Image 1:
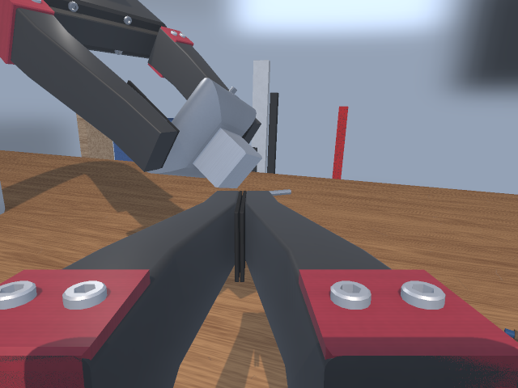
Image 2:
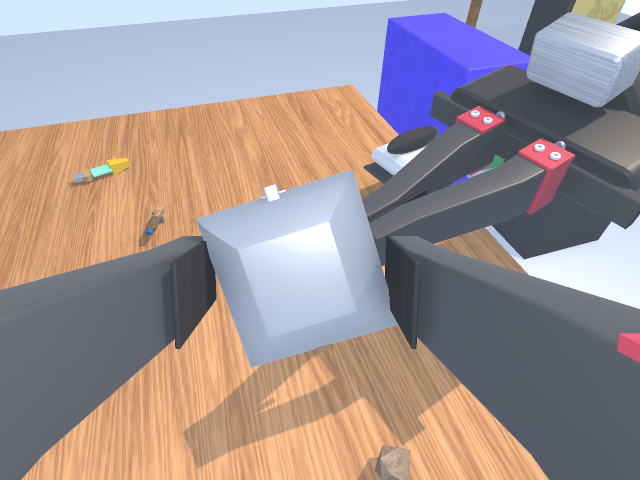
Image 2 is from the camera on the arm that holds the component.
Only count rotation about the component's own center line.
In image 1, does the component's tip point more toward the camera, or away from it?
toward
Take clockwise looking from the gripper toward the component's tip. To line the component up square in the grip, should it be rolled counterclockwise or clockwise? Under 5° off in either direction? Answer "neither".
clockwise
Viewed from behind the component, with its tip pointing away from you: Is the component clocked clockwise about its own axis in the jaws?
no
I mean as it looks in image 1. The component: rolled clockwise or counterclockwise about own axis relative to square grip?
clockwise
